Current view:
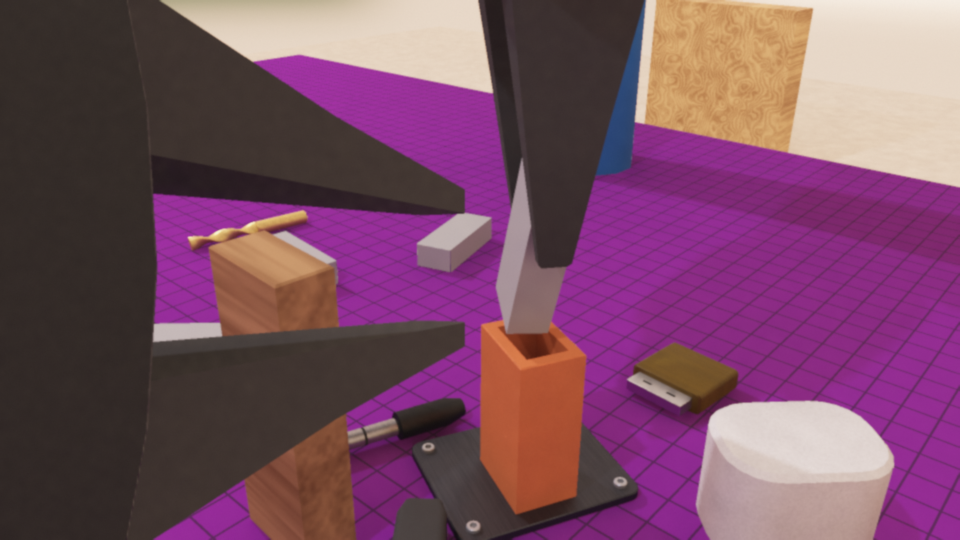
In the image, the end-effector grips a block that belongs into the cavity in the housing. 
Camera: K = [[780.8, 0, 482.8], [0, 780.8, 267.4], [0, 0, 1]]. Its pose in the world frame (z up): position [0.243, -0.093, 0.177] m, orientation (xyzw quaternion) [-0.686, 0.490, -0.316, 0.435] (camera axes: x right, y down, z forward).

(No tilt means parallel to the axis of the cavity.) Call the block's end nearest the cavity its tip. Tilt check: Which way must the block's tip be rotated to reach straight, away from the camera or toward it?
The tip must be rotated 17° toward the camera.

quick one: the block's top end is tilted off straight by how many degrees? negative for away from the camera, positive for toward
+17°

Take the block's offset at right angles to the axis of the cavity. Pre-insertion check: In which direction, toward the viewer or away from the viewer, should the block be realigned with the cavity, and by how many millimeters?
Toward the viewer, 6 mm

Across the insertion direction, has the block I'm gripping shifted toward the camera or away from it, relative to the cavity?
It has shifted away from the camera.

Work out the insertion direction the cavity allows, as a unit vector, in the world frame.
[0.00, 0.00, -1.00]

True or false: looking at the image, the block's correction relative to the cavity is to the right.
True

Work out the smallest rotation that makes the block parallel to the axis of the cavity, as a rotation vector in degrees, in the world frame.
[-13, 14, 0]

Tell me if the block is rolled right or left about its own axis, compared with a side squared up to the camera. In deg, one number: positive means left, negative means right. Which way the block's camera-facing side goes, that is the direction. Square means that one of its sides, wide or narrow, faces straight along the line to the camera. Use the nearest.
-20

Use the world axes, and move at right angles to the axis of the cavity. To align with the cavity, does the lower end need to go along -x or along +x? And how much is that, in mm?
-x, 5 mm

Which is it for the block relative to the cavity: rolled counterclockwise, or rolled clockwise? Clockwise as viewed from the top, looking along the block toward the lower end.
Clockwise

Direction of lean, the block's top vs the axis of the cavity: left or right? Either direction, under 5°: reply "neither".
Right
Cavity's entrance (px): (532, 338)
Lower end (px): (521, 309)
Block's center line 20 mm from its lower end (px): (532, 262)
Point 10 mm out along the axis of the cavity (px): (533, 309)
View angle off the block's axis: 46°
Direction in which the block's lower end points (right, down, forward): [-0.14, 0.73, 0.67]
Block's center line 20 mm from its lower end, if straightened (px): (522, 250)
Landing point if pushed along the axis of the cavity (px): (520, 328)
